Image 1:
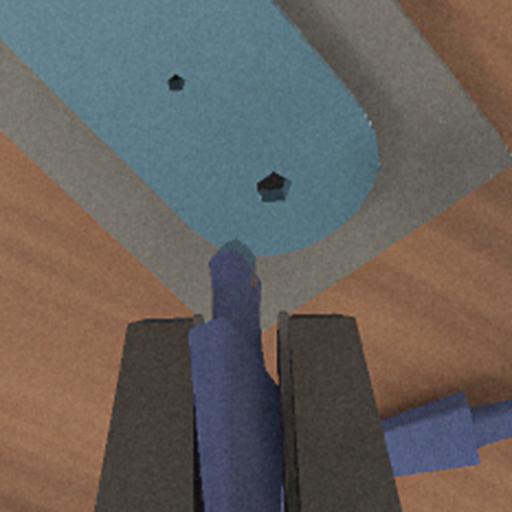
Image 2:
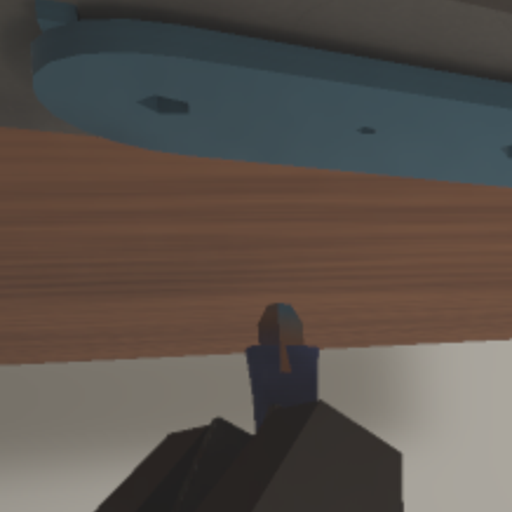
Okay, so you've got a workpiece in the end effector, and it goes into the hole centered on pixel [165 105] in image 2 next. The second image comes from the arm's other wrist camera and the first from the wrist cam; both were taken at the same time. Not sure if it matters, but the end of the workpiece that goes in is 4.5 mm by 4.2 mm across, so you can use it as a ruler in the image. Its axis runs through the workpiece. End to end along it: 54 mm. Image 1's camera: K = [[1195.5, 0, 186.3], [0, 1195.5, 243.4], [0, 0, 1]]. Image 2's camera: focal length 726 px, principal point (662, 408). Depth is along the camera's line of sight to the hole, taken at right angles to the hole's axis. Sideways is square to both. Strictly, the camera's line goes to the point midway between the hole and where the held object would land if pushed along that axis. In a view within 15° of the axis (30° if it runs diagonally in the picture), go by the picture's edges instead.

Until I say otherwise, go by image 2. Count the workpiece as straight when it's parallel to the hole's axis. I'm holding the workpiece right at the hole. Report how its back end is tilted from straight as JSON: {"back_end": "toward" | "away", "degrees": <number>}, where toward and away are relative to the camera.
{"back_end": "toward", "degrees": 7}

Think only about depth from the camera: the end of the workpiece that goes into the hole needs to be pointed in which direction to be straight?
Toward the camera

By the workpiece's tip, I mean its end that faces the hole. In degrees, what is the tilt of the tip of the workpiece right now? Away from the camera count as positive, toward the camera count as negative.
+7°

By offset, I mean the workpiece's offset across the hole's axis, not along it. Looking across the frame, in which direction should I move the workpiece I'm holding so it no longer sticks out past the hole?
To the left.

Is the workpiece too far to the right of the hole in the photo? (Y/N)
Y
